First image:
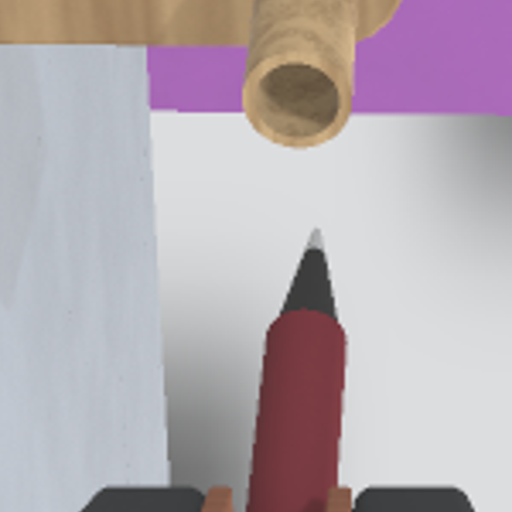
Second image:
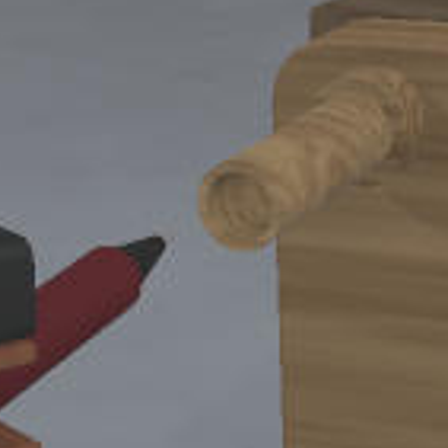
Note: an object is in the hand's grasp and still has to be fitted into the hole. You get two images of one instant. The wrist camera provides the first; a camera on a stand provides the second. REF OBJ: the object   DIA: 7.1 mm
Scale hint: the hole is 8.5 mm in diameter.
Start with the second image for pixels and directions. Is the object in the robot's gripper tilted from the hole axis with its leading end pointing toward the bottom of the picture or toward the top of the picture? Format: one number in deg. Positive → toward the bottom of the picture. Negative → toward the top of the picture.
-1

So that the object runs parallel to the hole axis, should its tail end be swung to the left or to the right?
left

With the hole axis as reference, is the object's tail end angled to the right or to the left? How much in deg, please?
right, 2 degrees

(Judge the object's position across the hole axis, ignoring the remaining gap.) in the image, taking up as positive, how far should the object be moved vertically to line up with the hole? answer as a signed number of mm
-3 mm
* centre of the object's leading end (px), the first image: (316, 230)
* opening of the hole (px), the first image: (297, 101)
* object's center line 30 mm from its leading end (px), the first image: (295, 459)
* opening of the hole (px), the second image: (239, 207)
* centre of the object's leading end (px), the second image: (171, 233)
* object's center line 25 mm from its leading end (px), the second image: (67, 311)
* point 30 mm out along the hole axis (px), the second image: (118, 284)
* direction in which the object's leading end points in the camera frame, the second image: [0.31, -0.27, 0.91]
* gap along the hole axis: 20 mm
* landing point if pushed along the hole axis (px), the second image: (248, 185)
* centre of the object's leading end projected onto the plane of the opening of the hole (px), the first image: (324, 112)
